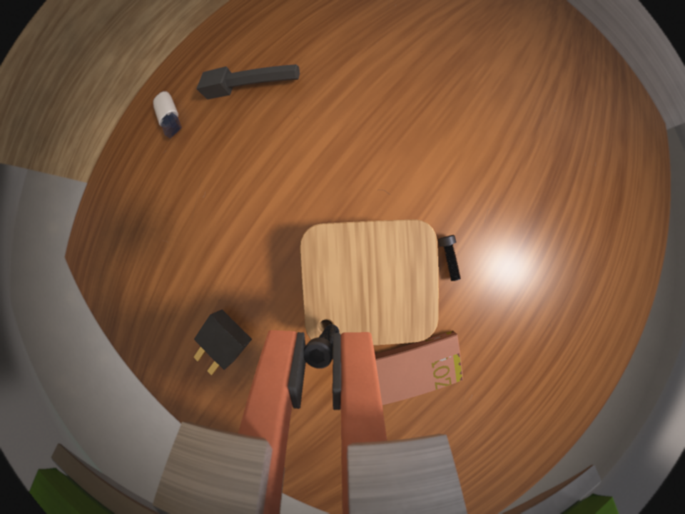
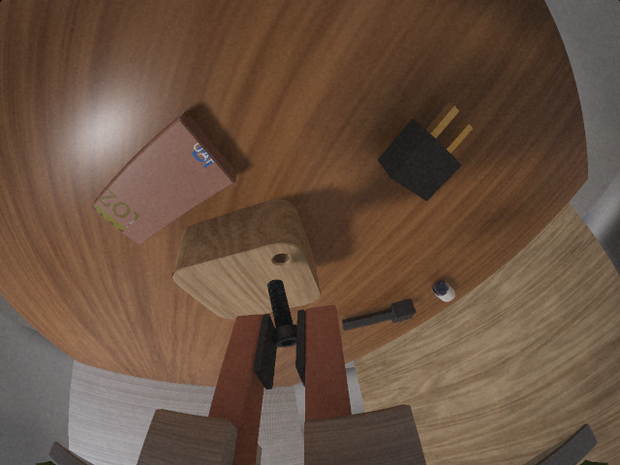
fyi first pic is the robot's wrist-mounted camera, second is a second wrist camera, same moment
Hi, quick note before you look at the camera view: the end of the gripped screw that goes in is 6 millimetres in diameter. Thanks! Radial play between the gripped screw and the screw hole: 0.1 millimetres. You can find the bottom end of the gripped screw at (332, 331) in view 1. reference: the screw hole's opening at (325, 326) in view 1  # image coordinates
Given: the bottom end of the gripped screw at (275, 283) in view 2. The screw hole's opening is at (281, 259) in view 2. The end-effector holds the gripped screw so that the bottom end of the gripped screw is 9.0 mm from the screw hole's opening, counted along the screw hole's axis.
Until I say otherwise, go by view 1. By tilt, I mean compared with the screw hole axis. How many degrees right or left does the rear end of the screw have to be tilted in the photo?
5° right.
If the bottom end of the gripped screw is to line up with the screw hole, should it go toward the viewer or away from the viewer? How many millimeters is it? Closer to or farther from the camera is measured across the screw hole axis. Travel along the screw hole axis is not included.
2.3 mm away
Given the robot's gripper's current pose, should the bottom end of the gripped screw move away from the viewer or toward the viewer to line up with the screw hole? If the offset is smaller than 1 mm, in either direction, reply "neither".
Away
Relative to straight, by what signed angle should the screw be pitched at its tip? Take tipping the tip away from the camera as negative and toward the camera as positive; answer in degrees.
-4°
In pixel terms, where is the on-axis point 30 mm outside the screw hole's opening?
(314, 355)
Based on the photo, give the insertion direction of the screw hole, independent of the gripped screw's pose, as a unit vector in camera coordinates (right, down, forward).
[0.06, -0.02, 1.00]
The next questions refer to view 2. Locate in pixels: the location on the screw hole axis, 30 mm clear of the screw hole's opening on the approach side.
(290, 336)
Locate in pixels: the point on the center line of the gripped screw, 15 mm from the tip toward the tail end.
(283, 320)
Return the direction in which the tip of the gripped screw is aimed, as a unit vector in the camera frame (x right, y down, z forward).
[-0.26, -0.70, 0.67]
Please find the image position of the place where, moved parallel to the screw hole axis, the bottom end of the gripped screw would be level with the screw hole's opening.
(273, 263)
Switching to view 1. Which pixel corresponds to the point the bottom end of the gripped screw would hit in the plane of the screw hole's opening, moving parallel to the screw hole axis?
(334, 324)
